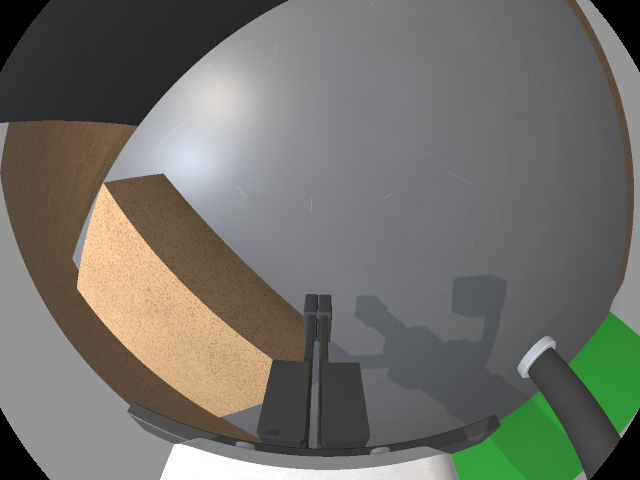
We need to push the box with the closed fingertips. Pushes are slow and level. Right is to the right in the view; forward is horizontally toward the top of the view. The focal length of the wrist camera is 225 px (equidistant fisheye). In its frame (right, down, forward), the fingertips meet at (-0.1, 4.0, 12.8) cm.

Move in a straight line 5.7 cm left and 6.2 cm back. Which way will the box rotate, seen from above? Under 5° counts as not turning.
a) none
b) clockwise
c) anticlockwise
b
